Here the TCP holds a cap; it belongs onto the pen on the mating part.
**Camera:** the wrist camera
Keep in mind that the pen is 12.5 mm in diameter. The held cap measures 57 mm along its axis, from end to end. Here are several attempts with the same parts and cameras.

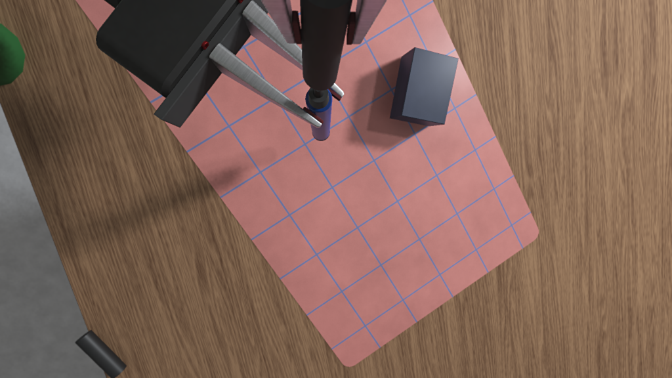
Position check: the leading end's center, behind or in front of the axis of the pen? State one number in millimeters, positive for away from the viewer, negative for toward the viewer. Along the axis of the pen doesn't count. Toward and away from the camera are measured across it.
-1
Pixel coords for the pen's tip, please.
[318, 88]
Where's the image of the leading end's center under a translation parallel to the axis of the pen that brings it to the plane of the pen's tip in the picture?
[320, 89]

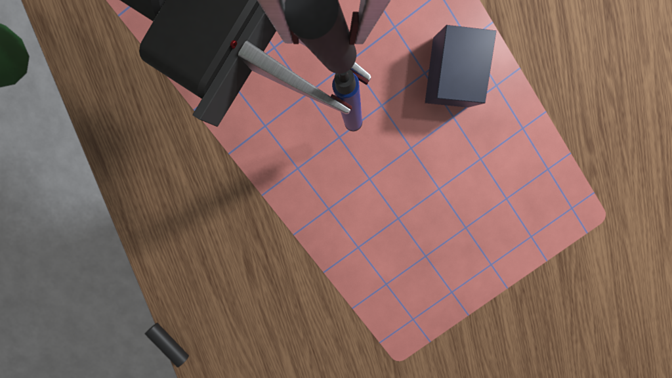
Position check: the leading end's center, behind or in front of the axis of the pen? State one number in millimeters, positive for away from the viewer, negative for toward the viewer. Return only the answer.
0
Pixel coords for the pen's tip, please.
[343, 72]
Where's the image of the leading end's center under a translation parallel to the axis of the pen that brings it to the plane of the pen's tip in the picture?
[342, 72]

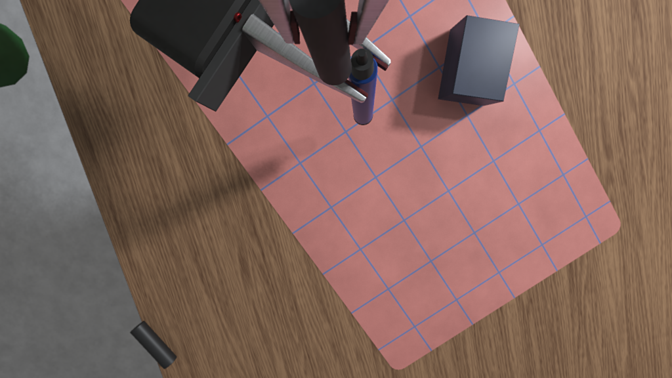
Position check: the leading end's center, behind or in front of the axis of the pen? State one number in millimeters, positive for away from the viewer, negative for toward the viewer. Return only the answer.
-6
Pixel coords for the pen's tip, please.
[362, 52]
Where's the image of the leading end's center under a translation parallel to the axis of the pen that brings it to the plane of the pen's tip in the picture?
[334, 68]

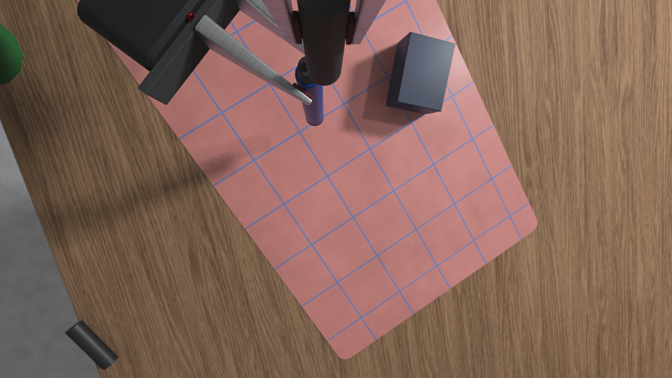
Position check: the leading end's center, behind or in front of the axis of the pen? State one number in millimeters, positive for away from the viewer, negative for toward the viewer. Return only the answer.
-12
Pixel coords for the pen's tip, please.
[306, 60]
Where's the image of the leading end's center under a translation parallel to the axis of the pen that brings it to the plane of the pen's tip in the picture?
[324, 81]

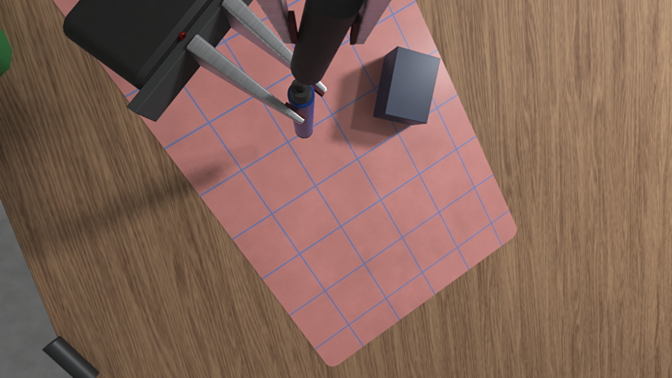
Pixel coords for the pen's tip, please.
[300, 82]
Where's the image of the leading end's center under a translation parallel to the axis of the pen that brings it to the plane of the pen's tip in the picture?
[307, 82]

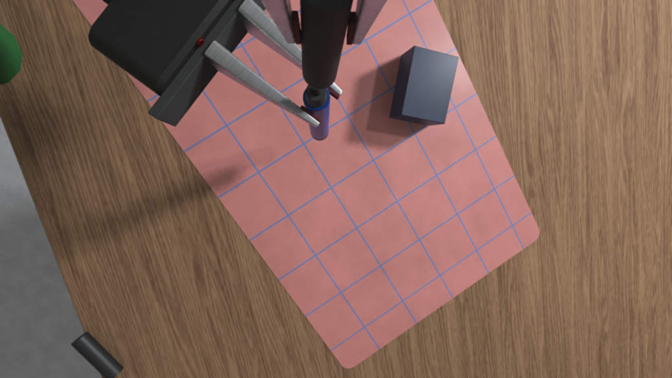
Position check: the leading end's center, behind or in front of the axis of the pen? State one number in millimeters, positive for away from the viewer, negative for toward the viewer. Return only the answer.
0
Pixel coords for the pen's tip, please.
[315, 86]
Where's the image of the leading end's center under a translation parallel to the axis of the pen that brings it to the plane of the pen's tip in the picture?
[320, 85]

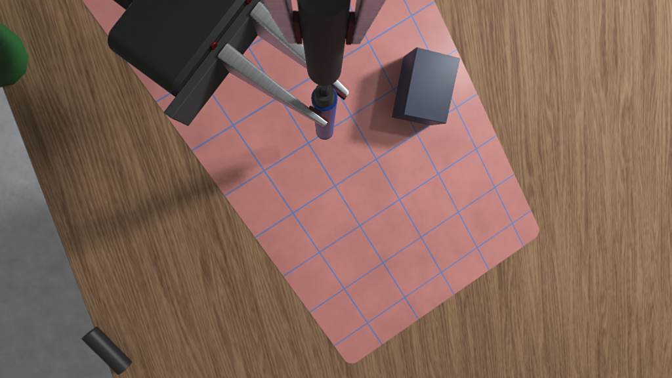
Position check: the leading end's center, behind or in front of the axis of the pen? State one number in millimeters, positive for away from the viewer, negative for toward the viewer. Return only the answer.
0
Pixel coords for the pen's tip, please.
[324, 87]
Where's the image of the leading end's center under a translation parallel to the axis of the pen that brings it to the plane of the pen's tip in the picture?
[324, 87]
